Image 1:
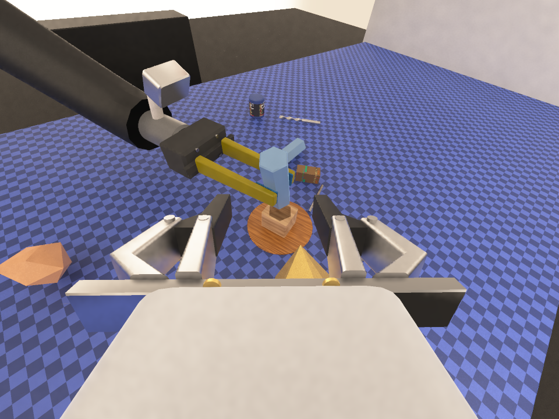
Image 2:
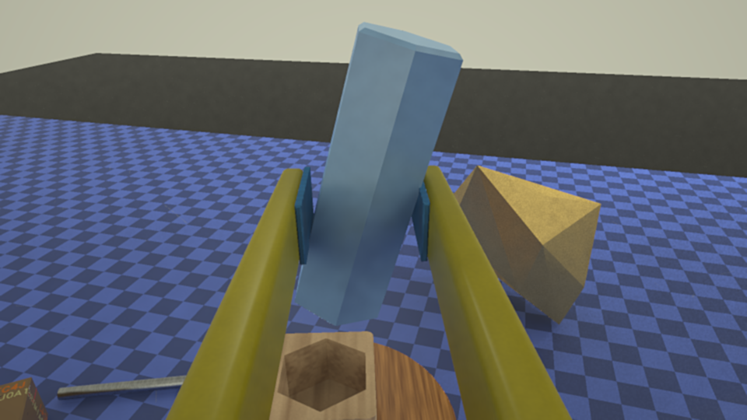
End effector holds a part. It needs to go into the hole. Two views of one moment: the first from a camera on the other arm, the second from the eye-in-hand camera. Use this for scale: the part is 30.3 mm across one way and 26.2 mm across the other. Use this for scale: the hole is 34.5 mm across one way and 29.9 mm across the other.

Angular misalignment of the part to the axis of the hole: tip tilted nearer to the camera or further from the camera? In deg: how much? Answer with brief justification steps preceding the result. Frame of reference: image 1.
Tip at [279, 199]
50 mm back along its center line: [276, 177]
If it were straight, that would be at [282, 169]
The difference has a component of 7.7 px nearer to the camera
At about 0.63 px/mm, that's 7.7 / 0.63 = 12.2 mm
Its top leans asin(12.2 / 50) = 14° that way, so its tip points further from the camera
Final answer: further, 14 degrees

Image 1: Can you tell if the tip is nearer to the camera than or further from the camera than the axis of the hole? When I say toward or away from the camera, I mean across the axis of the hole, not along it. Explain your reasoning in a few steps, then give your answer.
Image 1: tip at [279, 199], hole at [280, 211]
Image 2: tip at [336, 298], hole at [323, 371]
Let g be the gap along the axis, d the offset away from image 1's camera, and s the offset to the right in image 1
s ≈ -2.4 mm
In image 1 it looks 15.0 mm out along the axis: 0.61 g + 0.79 d + 0.01 s = 15.0
In image 2 it looks 22.0 mm out along the axis: 0.71 g - 0.24 d + 0.66 s = 22.0
Solving: g = 31.4 mm, d = -5.3 mm
Final answer: nearer

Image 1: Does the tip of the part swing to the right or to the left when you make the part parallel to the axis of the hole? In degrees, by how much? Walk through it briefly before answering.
Tip at [279, 199]
50 mm back along its center line: [276, 177]
If it were straight, that would be at [282, 169]
The difference has a component of 5.1 px to the left
At about 0.92 px/mm, that's 5.1 / 0.92 = 5.5 mm
Its top leans asin(5.5 / 50) = 6° that way, so its tip points to the right
Final answer: left, 6 degrees
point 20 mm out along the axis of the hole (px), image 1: [281, 201]
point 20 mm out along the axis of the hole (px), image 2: [319, 327]
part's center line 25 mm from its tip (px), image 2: [355, 232]
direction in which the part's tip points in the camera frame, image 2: [-0.26, 0.87, 0.42]
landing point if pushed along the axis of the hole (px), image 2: [340, 370]
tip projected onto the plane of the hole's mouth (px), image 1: [278, 213]

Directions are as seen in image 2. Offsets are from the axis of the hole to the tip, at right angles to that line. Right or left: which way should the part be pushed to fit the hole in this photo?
It should be pushed to the left.

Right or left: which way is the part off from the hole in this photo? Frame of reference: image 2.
It's off to the right.
